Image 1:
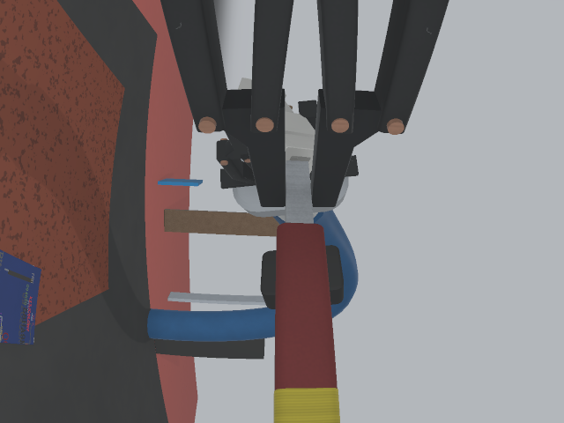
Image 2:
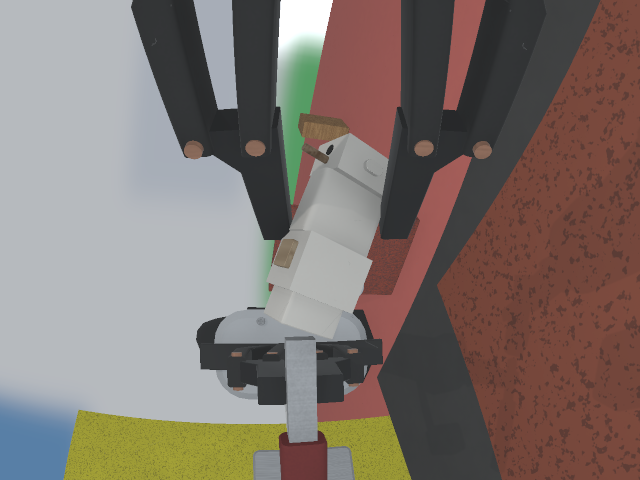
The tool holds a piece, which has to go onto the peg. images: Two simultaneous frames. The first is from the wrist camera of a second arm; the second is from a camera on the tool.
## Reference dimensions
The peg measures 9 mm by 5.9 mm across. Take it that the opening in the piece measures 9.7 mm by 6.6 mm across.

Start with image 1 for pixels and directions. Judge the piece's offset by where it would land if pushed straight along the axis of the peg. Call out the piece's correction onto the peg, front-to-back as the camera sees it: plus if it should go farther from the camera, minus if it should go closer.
-1.2 mm
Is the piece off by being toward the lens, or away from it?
Away from the lens, 1.2 mm.
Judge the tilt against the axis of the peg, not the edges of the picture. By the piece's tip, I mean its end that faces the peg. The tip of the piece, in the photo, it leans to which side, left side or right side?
right
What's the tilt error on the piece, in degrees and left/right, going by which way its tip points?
21.3° right
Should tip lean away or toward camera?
toward
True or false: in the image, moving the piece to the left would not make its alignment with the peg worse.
True
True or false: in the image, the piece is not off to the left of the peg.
True
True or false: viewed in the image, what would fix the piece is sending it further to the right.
False
